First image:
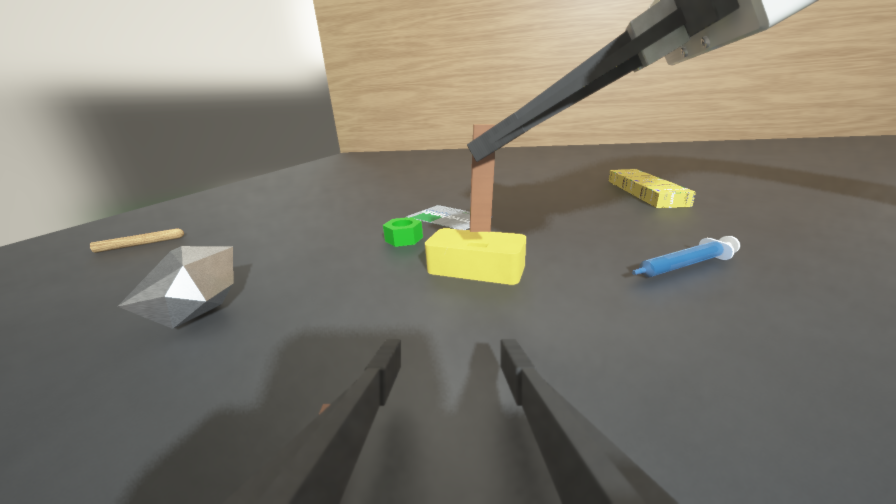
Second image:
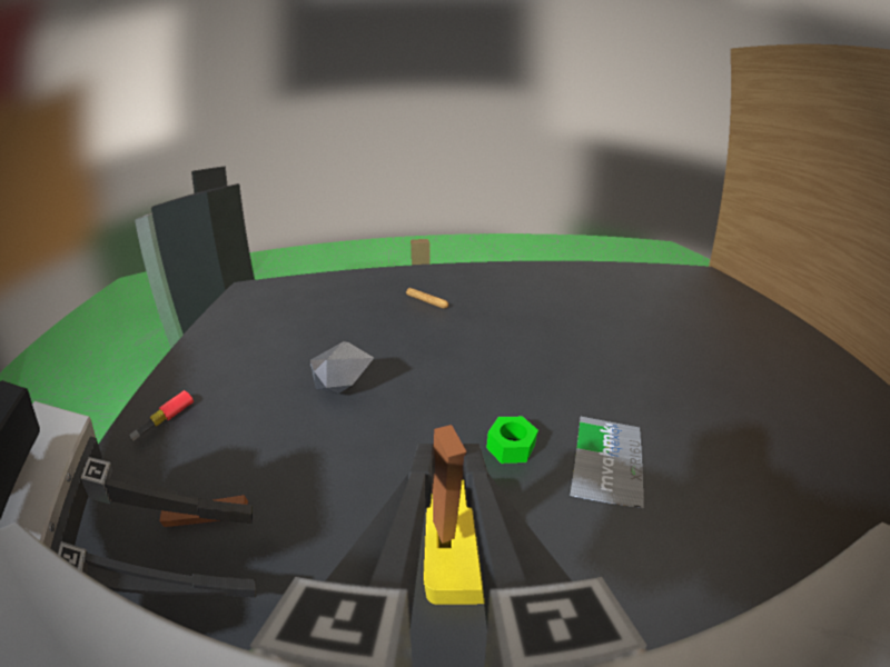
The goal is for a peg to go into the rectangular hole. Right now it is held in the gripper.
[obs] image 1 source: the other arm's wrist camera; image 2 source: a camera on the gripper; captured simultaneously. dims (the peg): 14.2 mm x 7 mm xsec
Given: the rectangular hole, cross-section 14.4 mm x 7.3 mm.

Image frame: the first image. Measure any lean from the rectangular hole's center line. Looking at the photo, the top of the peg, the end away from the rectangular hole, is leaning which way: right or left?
right
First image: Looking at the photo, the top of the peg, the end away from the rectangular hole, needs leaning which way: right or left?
left
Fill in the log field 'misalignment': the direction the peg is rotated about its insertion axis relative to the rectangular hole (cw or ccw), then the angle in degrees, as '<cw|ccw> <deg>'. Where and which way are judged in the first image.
ccw 21
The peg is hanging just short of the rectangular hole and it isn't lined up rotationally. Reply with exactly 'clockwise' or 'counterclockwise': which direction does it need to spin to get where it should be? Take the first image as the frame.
clockwise
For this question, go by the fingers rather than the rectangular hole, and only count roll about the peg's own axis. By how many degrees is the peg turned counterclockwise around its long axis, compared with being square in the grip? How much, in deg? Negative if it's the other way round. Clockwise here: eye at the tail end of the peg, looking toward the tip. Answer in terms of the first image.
+21
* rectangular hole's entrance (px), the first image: (477, 244)
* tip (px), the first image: (479, 230)
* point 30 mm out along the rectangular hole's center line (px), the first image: (476, 204)
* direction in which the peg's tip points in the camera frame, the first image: [-0.01, 0.92, 0.38]
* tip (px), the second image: (443, 529)
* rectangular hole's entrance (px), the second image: (444, 536)
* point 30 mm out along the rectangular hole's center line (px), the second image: (444, 505)
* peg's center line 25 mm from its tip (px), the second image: (445, 504)
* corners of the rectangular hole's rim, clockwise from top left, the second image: (438, 525), (451, 525), (451, 547), (437, 547)
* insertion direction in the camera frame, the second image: [0.00, 0.86, 0.50]
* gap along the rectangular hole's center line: 11.1 mm
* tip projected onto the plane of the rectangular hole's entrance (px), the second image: (443, 539)
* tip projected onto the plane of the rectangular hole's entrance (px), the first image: (480, 244)
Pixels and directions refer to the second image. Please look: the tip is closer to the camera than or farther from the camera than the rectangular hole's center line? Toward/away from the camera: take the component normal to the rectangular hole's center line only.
closer
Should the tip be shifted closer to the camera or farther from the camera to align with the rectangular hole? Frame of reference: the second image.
farther
